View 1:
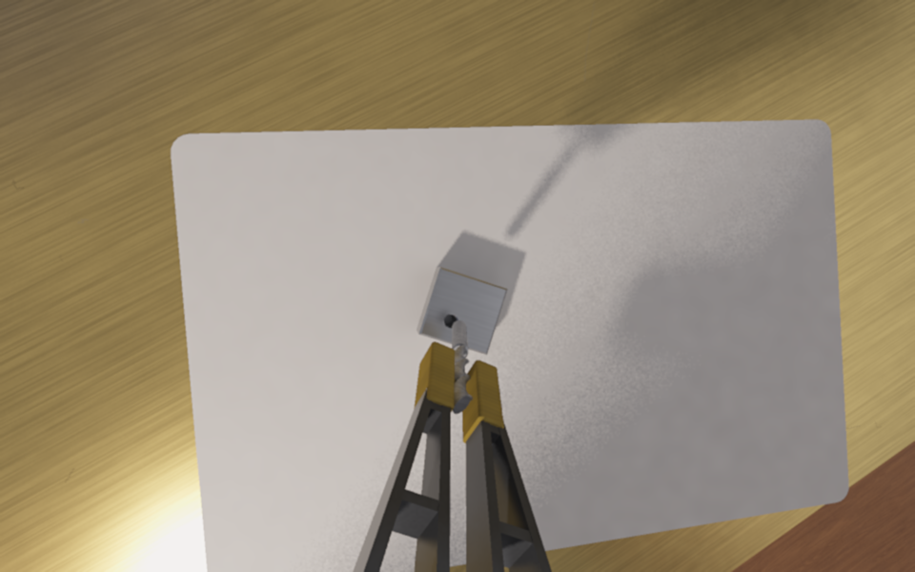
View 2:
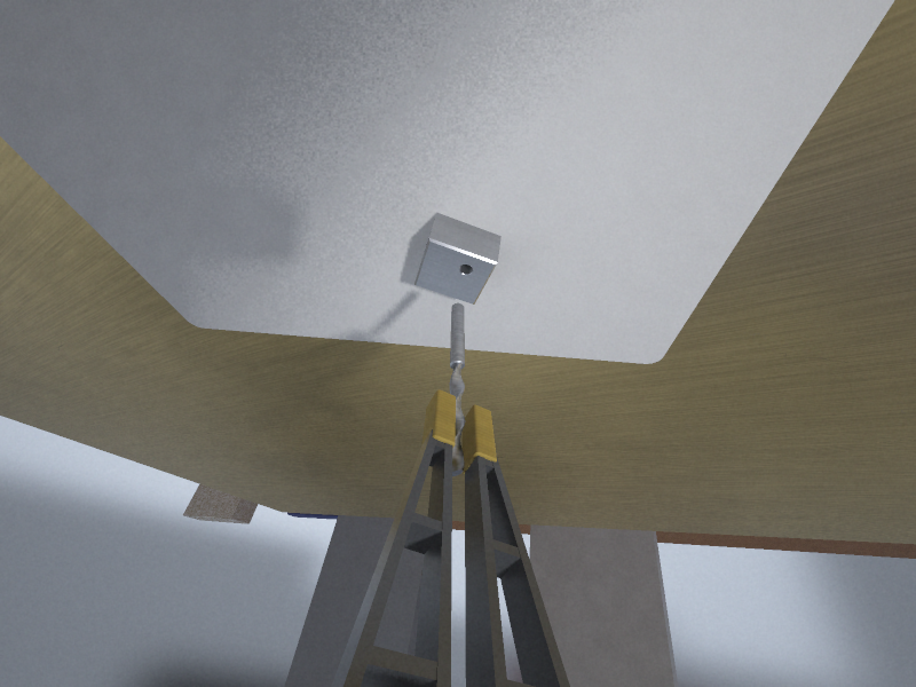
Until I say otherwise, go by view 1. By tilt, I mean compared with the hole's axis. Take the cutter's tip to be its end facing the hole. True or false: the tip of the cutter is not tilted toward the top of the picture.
False

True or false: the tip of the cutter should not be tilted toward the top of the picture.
True

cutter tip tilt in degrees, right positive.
8
